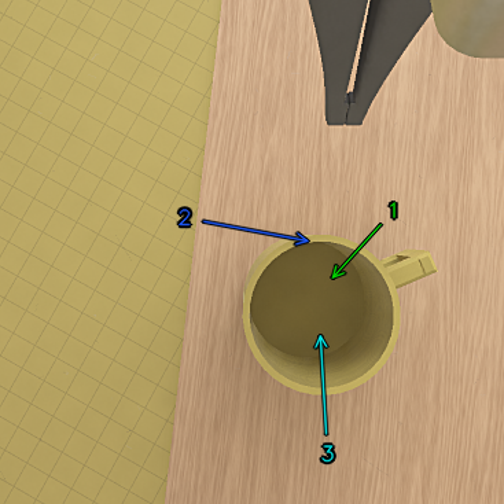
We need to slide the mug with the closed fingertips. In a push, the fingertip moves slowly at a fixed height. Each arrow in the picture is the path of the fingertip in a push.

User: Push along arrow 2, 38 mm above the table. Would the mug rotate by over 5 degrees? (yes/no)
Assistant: yes

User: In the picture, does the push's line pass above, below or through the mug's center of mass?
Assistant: Above it

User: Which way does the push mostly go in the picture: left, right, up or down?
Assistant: right

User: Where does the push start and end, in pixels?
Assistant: From (203, 221) to (307, 240)
